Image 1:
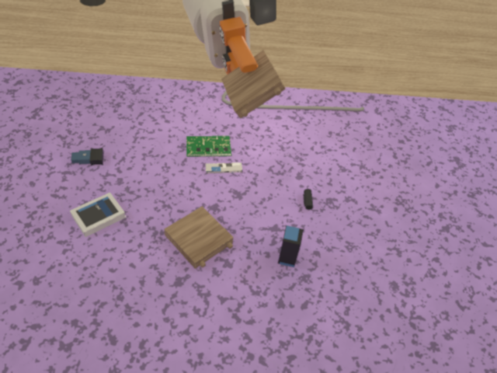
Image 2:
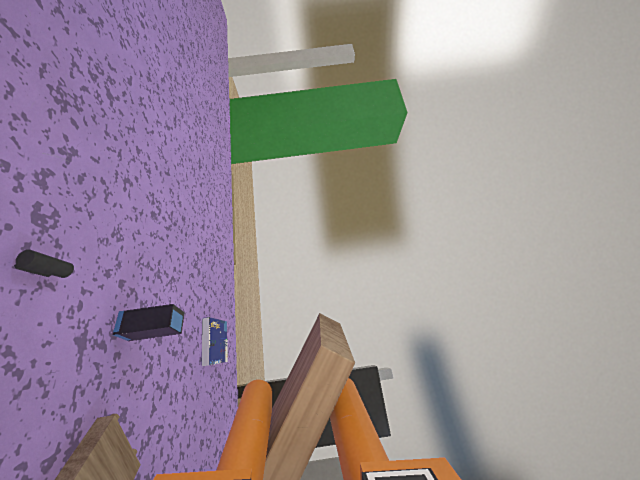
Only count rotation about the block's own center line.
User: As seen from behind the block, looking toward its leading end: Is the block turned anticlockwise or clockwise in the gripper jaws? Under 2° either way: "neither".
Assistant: clockwise

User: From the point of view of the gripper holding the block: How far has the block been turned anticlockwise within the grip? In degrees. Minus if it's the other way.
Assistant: -27

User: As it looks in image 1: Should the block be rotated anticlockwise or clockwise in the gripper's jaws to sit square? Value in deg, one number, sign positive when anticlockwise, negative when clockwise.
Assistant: -27

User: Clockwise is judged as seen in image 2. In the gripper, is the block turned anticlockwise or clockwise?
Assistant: clockwise
